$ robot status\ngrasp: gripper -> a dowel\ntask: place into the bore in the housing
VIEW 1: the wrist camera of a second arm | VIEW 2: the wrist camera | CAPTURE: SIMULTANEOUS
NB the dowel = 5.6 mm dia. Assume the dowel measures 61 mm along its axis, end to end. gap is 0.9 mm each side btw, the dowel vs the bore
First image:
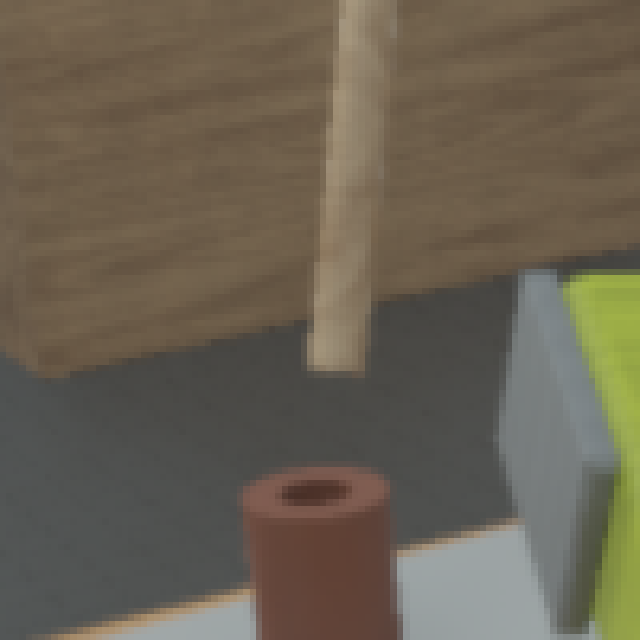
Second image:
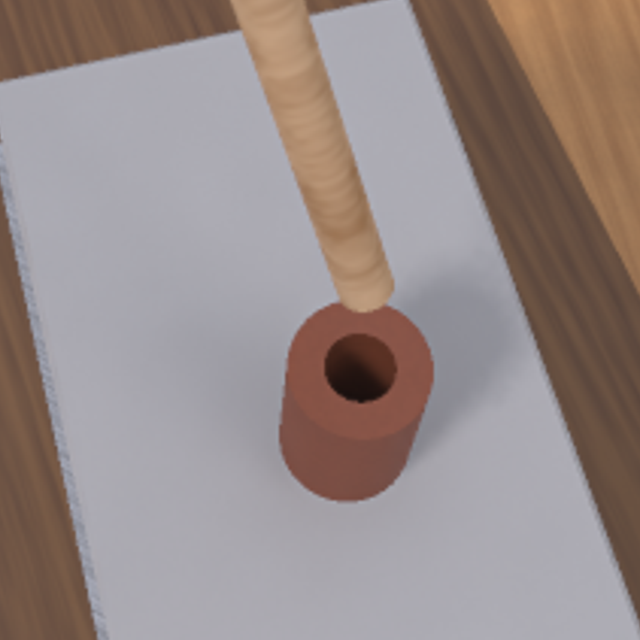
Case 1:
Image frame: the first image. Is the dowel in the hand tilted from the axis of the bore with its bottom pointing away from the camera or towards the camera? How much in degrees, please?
Towards, 19°
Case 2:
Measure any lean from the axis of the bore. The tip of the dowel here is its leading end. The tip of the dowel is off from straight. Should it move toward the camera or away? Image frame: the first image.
away
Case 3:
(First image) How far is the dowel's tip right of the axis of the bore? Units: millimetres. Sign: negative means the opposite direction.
3.4
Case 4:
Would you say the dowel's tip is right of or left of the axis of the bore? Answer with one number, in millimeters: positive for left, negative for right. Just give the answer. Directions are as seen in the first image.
-3.4
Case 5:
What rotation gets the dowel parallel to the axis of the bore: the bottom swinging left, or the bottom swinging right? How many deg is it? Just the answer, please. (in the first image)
Right, 11°
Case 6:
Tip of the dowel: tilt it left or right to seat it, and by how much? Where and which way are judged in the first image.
Right by 11°
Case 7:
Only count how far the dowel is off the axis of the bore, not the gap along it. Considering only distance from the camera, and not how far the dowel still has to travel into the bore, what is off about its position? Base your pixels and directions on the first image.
It is too far from the camera
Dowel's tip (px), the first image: (336, 370)
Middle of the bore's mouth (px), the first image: (314, 492)
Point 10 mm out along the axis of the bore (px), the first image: (305, 400)
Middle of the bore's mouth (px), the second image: (360, 367)
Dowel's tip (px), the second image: (365, 288)
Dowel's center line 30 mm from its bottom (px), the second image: (293, 76)
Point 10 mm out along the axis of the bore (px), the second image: (368, 332)
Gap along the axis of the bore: 12.5 mm
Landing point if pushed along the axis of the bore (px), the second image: (356, 335)
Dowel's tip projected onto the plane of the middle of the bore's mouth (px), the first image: (348, 486)
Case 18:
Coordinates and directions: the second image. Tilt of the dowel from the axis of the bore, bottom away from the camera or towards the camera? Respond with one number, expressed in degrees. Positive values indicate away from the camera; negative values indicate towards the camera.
-11
